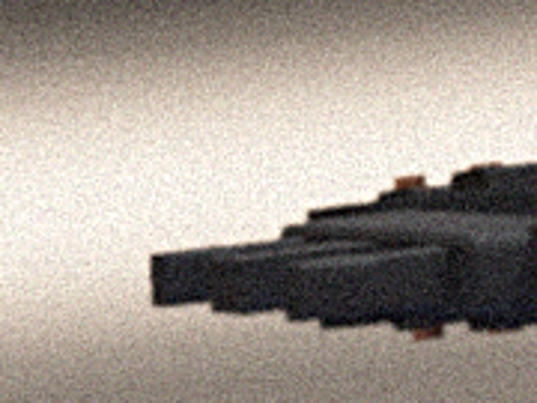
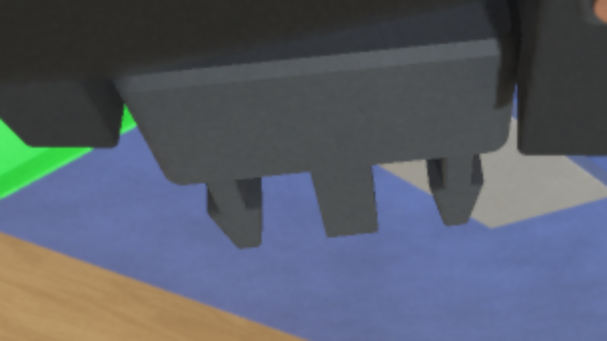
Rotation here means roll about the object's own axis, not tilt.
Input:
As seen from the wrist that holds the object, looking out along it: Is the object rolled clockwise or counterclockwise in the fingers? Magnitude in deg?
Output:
counterclockwise, 8°
